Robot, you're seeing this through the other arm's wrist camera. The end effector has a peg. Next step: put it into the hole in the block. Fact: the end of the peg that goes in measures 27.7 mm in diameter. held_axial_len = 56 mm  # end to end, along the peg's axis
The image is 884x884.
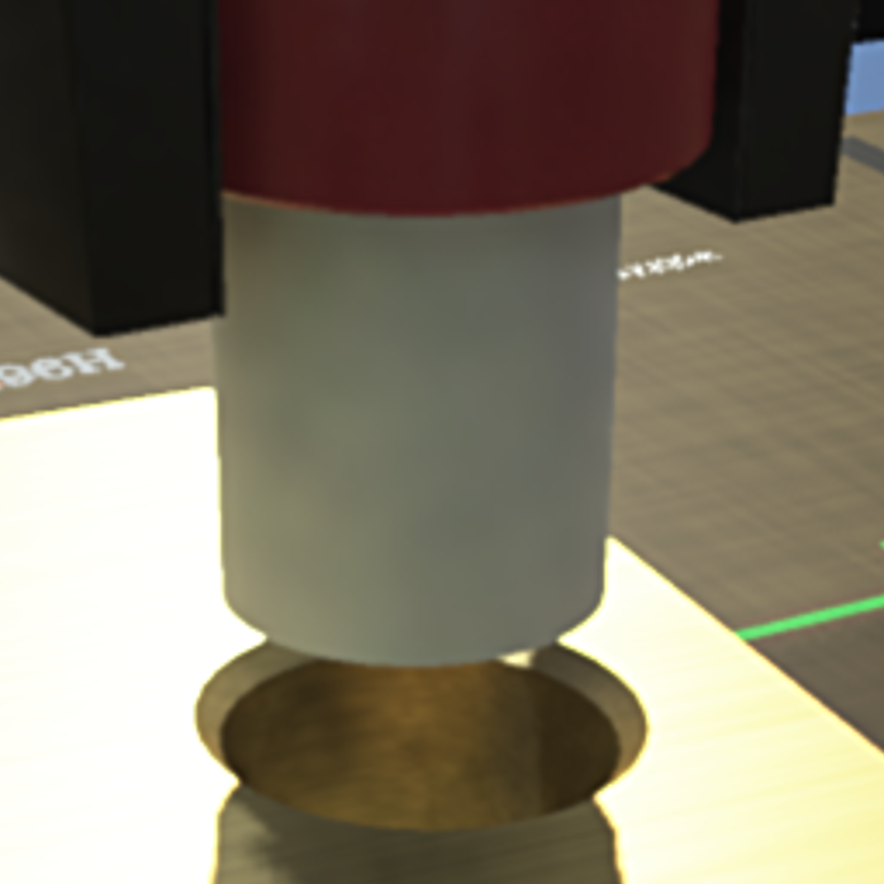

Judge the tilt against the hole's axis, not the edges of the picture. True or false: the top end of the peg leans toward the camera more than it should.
False
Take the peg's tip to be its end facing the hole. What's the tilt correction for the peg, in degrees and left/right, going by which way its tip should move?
1.6° left
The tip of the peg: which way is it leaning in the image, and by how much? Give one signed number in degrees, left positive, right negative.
-1.6°
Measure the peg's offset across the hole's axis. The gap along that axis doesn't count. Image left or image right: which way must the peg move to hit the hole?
Image right
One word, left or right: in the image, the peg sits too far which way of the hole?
left
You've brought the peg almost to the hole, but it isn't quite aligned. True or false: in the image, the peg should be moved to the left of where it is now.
False
